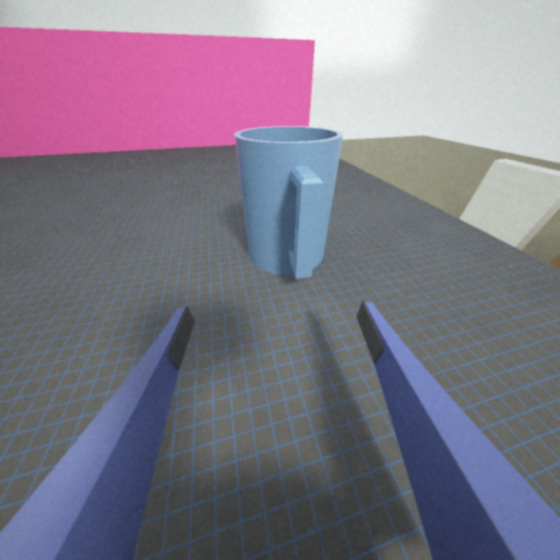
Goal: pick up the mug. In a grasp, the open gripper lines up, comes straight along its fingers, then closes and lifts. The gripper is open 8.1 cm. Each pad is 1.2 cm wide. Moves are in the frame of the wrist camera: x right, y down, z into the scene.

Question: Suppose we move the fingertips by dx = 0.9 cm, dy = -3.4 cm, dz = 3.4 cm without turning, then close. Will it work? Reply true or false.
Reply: false
